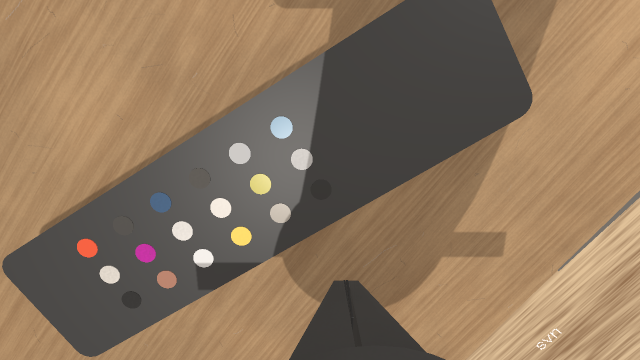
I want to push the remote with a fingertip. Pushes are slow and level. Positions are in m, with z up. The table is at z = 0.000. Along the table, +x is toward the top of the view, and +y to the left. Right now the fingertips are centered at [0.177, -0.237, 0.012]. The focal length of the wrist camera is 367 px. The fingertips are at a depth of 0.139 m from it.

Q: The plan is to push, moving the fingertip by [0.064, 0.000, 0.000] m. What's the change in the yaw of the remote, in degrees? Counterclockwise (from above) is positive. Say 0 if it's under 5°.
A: 20

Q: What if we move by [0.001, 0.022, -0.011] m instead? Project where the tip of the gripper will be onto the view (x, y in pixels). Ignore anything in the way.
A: [290, 270]

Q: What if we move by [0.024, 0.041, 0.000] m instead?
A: [234, 228]
